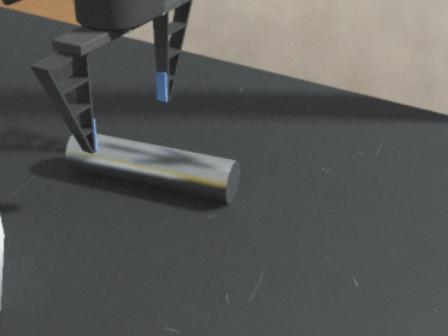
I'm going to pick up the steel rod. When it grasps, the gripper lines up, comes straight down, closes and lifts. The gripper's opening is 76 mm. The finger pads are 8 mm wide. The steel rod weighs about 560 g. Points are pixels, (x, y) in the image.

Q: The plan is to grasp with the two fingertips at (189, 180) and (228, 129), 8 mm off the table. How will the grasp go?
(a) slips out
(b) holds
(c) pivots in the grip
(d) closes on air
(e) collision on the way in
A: e
